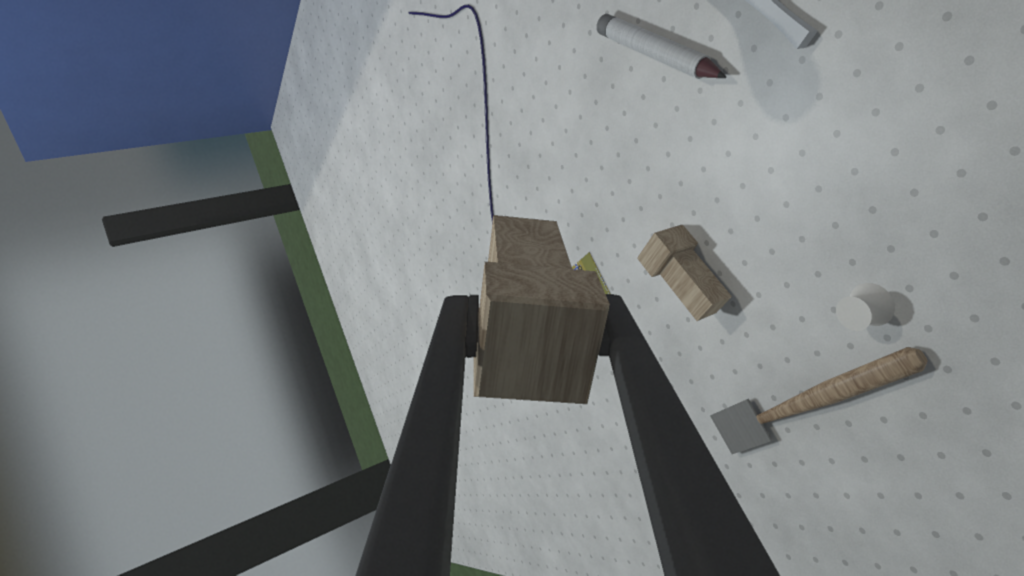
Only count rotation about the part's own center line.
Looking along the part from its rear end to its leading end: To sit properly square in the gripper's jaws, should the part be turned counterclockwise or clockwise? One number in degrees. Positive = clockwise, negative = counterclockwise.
-7

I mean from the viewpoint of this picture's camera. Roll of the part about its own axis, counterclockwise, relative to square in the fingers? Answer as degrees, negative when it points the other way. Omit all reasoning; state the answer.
-7
